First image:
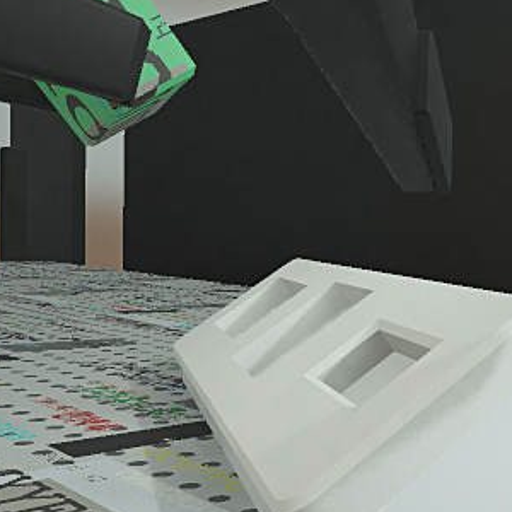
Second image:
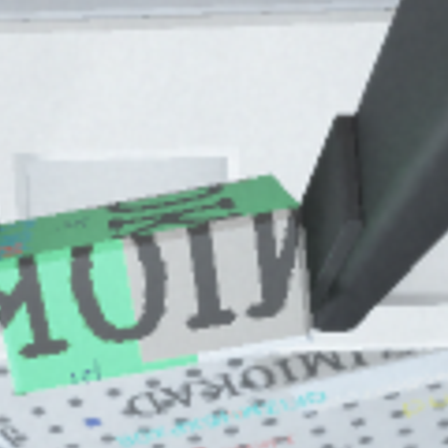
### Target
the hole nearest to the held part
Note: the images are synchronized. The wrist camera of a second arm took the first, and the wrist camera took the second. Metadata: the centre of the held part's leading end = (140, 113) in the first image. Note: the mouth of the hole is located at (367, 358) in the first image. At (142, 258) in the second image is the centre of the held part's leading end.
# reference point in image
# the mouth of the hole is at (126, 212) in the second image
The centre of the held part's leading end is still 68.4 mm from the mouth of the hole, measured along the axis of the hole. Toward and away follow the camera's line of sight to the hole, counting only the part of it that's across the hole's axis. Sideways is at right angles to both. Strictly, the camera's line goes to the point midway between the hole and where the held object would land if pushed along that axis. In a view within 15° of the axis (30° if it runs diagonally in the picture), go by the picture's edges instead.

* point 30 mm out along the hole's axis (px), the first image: (289, 252)
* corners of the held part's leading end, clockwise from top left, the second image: (7, 228), (263, 181), (274, 287), (29, 331)
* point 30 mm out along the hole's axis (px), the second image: (133, 248)
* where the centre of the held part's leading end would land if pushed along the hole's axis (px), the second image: (123, 172)
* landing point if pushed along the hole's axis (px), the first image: (341, 380)
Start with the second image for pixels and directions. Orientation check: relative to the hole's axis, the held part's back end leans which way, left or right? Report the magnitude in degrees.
0°
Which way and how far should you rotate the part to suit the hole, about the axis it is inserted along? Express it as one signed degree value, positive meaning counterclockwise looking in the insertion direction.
-9°
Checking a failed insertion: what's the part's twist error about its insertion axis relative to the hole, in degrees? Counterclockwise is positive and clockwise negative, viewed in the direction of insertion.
9°
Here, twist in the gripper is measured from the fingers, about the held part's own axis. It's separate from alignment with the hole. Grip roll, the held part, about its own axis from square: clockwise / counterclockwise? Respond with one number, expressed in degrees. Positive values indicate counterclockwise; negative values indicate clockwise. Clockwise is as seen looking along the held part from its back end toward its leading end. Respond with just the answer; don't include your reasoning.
10
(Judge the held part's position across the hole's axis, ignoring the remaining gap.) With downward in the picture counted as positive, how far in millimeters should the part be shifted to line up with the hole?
+7.6 mm
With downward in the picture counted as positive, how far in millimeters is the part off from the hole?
-7.6 mm
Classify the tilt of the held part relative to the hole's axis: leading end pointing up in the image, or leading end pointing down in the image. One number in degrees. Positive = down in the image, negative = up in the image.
0
